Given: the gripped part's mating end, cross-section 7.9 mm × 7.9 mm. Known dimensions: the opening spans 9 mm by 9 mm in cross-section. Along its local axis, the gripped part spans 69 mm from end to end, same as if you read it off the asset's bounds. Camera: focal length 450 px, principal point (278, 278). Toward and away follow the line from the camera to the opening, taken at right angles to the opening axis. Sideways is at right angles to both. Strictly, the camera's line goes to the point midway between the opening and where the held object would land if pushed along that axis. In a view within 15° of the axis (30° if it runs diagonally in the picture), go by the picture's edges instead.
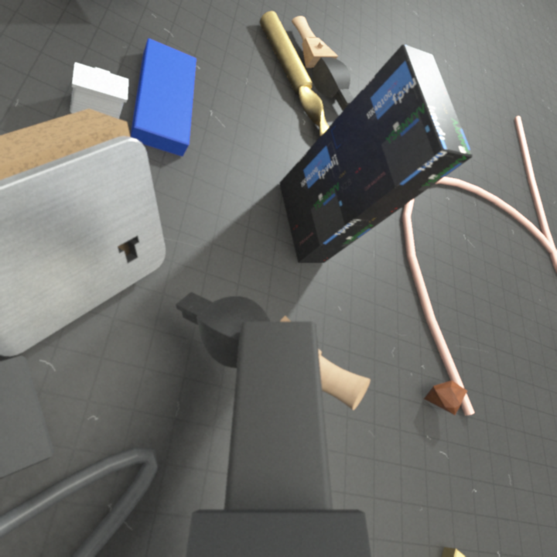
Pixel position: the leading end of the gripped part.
(184, 306)
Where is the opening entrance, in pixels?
(130, 250)
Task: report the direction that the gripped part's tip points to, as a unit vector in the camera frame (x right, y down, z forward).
[-0.83, -0.34, 0.43]
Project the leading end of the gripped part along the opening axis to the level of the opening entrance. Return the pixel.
(135, 275)
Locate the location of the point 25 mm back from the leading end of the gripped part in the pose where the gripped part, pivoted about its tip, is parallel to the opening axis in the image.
(237, 338)
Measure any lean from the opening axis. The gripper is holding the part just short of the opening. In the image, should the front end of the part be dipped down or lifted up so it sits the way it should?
up
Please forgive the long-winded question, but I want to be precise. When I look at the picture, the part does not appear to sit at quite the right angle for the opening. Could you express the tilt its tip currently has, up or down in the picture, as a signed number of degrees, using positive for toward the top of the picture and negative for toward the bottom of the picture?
-4°
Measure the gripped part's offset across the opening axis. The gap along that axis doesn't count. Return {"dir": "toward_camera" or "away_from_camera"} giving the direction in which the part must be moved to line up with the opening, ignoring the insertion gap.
{"dir": "toward_camera"}
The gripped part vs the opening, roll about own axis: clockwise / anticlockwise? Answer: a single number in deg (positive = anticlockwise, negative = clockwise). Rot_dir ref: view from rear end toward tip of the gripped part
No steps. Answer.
0
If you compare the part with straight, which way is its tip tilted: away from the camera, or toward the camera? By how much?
Toward the camera, 2 degrees
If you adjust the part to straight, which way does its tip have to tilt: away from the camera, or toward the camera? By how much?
Away from the camera, 2 degrees
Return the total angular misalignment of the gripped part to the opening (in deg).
5 degrees
